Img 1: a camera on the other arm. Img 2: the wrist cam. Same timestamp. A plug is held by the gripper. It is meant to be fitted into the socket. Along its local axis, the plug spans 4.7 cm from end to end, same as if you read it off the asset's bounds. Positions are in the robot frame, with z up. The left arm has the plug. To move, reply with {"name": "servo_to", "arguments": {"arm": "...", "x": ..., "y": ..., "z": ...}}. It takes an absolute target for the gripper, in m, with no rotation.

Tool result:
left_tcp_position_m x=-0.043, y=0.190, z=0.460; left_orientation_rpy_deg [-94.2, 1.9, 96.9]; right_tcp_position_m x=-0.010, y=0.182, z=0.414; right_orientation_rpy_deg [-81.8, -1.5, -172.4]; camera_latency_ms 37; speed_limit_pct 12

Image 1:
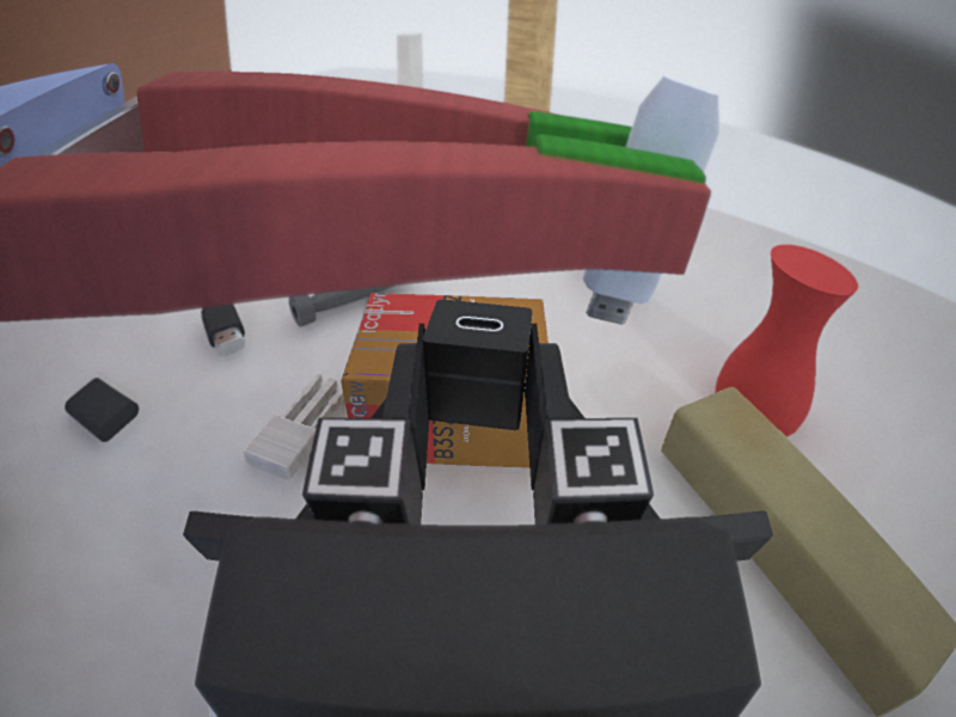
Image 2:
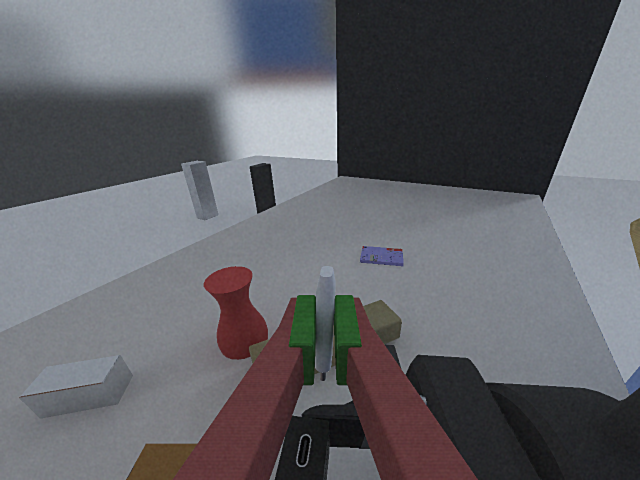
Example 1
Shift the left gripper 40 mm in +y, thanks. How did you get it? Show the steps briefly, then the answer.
Now at x=-0.043, y=0.190, z=0.460
Move by x=0.000, y=0.040, z=0.000
x: -0.043 + 0.000 = -0.043
y: 0.190 + 0.040 = 0.230
z: 0.460 + 0.000 = 0.460
So: {"name": "servo_to", "arguments": {"arm": "left", "x": -0.043, "y": 0.230, "z": 0.460}}
